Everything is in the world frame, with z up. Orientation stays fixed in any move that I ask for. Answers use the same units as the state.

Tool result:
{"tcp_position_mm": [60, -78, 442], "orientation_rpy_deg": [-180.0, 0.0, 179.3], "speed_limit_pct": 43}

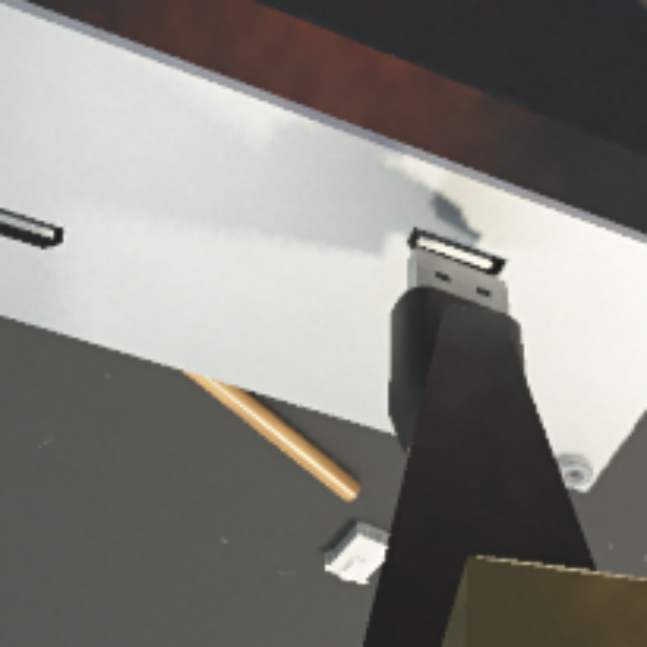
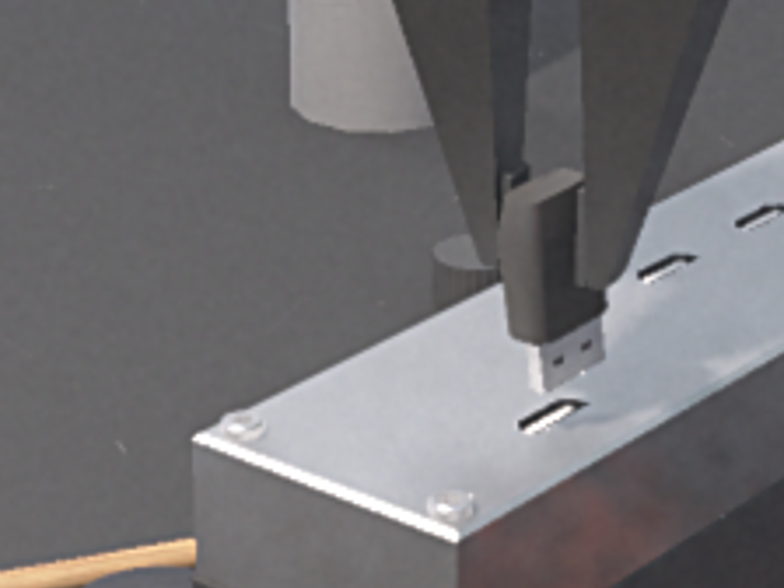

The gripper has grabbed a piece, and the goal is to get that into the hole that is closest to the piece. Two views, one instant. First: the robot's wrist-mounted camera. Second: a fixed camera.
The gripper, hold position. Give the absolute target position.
[60, -78, 442]
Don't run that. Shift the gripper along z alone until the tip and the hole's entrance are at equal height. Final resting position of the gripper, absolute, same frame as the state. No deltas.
[60, -78, 435]
